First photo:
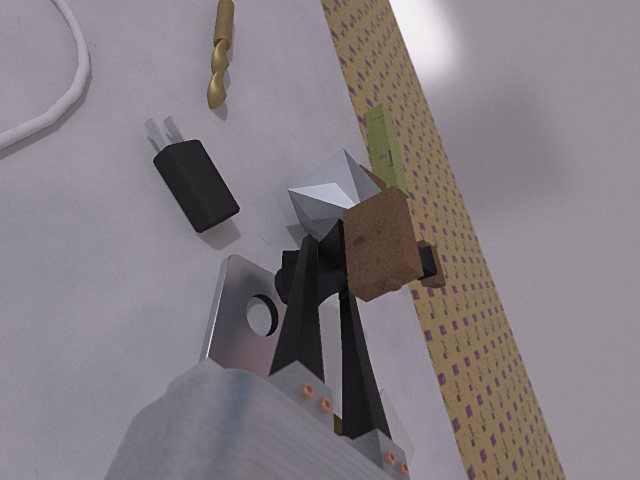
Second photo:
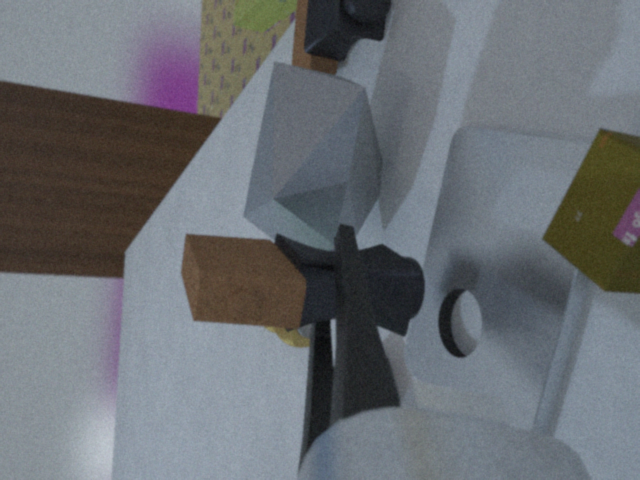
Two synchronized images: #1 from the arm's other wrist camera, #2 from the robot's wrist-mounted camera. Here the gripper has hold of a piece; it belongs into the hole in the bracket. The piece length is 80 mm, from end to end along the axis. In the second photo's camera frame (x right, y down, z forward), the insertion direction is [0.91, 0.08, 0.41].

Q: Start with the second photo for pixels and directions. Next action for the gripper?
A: Swing the piece's rear end 5 degrees nearer to the camera, pivoting on its tip. Shift the piece 11 mm toward the bottom of the picture and 14 mm nearer to the camera. Then slide it straight in.
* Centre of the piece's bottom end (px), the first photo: (288, 287)
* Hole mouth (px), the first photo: (263, 314)
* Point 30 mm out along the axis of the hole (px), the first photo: (301, 301)
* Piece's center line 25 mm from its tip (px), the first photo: (320, 271)
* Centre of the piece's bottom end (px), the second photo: (409, 288)
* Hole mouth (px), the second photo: (458, 322)
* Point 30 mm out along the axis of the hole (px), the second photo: (385, 321)
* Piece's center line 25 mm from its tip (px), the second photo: (346, 284)
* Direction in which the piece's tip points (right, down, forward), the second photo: [0.94, 0.09, 0.33]
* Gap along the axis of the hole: 12 mm
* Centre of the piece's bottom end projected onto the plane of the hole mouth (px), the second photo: (436, 290)
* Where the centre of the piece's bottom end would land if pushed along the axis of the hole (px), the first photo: (274, 292)

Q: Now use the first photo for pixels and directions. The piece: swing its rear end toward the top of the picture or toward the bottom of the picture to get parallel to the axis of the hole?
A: Down
